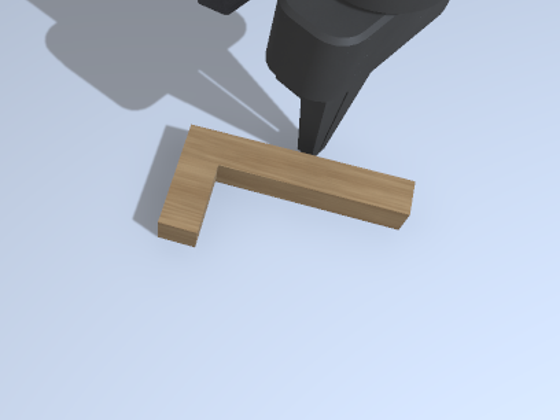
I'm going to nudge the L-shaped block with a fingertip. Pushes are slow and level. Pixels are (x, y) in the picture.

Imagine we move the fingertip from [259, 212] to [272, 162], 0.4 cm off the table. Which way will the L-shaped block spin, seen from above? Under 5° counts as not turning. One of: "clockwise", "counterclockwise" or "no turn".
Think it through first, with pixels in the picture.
In the picture, it goes mostly up.
The center of mass is at [266, 182]. Projected to the push's height, it's at [265, 187].
The push's line passes through the center of mass.
Pushing up, through the center of mass, slides it with almost no turn.
Answer: no turn
